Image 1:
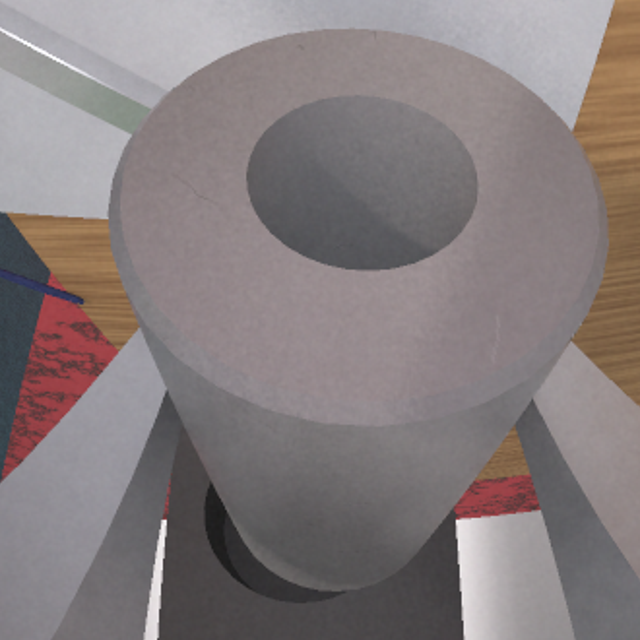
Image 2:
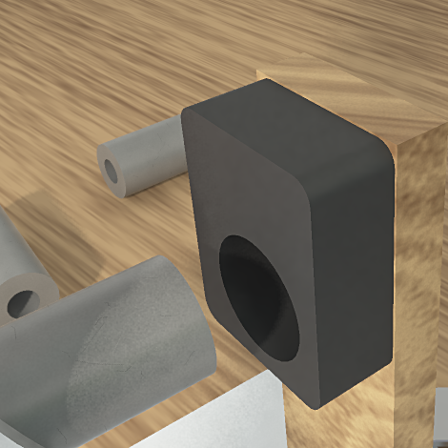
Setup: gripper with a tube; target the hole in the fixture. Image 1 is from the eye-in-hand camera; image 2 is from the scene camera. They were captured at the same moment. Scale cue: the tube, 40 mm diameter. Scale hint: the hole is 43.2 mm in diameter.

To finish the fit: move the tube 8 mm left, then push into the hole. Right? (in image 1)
Not yet. Tilt the tube's tail end 3° left and 2° down in the image, pivoting on its tip. Then make that move, and slide it straight in.
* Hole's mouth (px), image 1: [299, 512]
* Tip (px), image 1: [333, 495]
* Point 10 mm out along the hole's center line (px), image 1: [295, 503]
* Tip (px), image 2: [183, 314]
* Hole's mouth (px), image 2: [257, 298]
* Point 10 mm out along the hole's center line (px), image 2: [230, 312]
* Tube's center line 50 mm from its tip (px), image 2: [24, 394]
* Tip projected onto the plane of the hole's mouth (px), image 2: [242, 284]
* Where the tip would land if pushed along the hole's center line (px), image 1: [336, 514]
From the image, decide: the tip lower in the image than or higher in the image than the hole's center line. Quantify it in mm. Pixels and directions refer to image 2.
Higher, 6 mm
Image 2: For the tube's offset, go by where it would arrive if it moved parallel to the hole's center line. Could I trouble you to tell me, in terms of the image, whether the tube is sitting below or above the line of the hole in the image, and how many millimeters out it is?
Above, 6 mm
